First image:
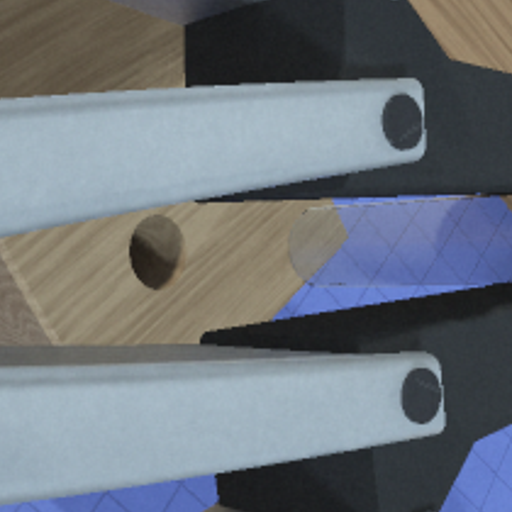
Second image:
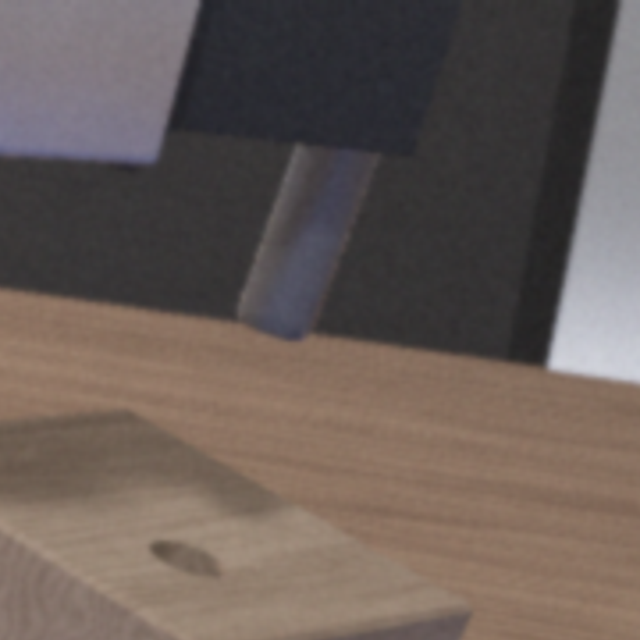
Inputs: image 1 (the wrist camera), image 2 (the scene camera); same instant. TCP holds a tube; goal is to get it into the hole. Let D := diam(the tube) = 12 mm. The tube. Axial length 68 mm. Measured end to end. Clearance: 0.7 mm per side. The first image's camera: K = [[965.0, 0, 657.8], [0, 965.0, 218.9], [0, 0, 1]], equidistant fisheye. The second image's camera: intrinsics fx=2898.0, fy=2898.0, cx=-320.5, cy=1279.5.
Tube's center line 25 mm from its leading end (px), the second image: [331, 167]
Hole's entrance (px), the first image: [158, 252]
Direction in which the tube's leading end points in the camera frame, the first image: [-0.92, 0.05, 0.38]
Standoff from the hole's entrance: 39.1 mm

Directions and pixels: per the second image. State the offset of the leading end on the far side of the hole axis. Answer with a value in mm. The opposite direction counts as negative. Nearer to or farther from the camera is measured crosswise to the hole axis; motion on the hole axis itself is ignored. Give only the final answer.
-0.5

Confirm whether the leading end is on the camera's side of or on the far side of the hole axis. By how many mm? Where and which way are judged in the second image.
Camera's side, 0.5 mm
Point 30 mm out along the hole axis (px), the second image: [253, 383]
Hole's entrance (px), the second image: [188, 559]
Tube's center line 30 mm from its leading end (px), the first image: [477, 239]
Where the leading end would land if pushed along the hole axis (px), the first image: [156, 254]
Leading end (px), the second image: [272, 327]
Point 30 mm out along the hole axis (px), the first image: [273, 247]
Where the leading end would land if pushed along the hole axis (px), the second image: [186, 559]
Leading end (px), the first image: [313, 247]
